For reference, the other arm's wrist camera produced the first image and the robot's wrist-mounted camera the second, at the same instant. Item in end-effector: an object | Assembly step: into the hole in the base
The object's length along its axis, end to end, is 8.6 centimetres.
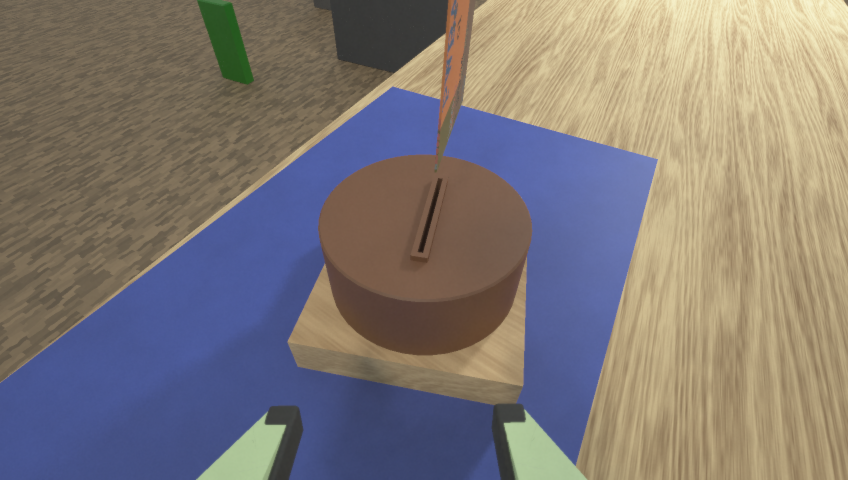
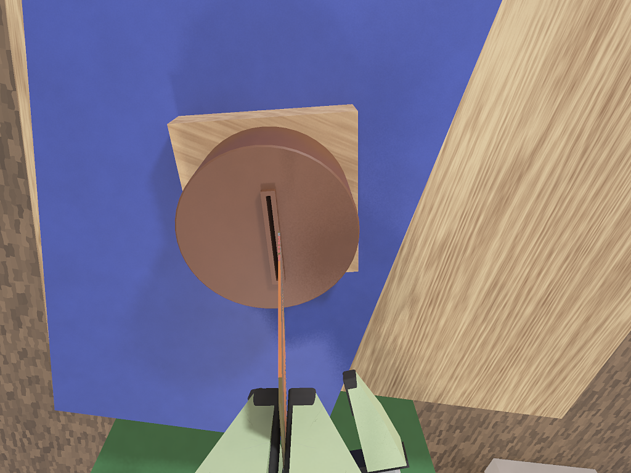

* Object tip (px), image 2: (281, 280)
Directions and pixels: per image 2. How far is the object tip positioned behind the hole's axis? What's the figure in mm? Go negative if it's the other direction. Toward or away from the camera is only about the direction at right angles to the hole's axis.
-3.1
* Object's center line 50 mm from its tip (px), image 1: (463, 5)
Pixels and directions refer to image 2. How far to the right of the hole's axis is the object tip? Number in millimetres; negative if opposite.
6.0
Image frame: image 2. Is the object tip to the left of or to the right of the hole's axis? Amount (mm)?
Right, 6.0 mm
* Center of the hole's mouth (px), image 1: (431, 212)
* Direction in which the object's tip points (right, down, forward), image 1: [-0.05, 0.66, 0.75]
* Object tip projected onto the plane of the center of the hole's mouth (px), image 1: (444, 211)
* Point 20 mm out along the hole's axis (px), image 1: (432, 179)
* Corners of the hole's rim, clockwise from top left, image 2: (265, 196), (270, 195), (280, 280), (276, 280)
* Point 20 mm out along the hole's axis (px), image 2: (271, 258)
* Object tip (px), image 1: (449, 133)
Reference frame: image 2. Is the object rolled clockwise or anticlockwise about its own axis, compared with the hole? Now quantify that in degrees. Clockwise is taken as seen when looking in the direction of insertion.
Clockwise, 3°
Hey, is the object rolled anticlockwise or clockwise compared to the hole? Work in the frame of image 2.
Clockwise
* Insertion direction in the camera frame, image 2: [-0.03, -0.47, 0.88]
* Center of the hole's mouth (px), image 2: (273, 240)
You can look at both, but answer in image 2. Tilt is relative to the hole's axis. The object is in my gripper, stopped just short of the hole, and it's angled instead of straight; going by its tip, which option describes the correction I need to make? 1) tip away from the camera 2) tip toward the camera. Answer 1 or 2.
1
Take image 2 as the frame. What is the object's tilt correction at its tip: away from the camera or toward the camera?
The tip needs 2° away from the camera.
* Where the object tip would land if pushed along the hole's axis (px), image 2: (284, 236)
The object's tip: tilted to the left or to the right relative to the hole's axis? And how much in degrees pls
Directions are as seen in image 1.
Left, 2°
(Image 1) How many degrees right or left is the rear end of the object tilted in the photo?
2° right.
